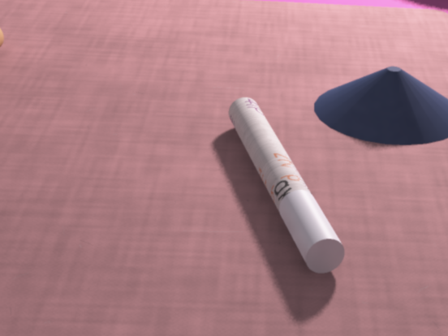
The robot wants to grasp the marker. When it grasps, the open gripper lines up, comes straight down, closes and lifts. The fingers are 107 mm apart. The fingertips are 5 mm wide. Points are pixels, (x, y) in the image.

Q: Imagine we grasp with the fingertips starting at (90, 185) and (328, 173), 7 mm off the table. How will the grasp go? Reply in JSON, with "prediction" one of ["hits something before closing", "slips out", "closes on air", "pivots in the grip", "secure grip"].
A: {"prediction": "secure grip"}
